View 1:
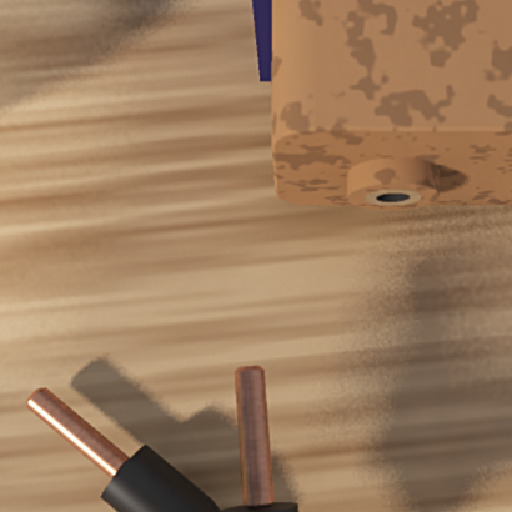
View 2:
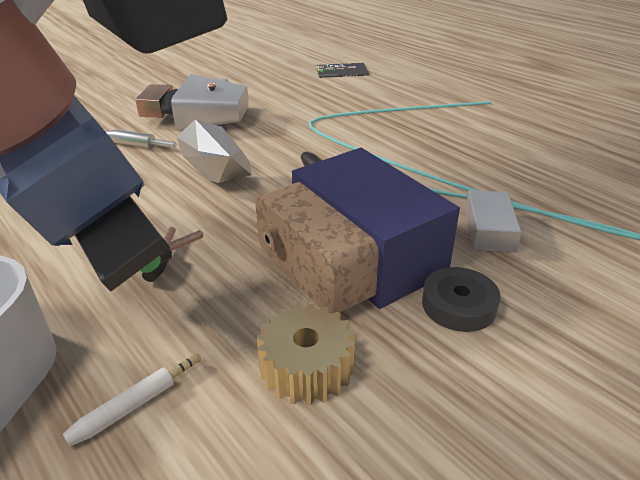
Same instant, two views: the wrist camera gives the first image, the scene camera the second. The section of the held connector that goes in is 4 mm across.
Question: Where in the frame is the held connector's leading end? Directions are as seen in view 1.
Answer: x=249, y=366
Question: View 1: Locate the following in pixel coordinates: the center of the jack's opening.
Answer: x=393, y=197
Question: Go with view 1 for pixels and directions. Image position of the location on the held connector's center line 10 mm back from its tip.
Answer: x=254, y=443
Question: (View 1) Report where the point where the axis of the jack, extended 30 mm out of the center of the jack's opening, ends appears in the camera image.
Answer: x=397, y=416
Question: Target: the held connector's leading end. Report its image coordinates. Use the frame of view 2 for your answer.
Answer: x=201, y=233
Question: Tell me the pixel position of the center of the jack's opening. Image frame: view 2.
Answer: x=267, y=239
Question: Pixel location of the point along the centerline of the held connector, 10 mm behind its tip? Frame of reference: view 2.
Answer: x=182, y=241
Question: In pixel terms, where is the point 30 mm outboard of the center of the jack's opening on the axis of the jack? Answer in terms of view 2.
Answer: x=207, y=262
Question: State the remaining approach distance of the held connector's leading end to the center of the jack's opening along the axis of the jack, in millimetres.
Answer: 23.5 mm
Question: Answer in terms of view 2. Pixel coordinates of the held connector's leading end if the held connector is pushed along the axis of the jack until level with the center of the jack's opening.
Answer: x=246, y=217
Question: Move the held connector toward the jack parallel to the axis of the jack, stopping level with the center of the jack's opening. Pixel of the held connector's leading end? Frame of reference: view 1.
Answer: x=250, y=194
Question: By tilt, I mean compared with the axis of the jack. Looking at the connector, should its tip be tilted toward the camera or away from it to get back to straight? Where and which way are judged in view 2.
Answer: toward
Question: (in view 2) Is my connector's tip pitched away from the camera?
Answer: Yes.
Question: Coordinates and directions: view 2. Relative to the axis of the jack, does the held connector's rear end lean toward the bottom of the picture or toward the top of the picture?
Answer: down
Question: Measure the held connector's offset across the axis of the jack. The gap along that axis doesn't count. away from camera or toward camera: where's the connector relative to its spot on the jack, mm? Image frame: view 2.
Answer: away from camera, 14.6 mm
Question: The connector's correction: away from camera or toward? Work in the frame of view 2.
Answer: Toward the camera.
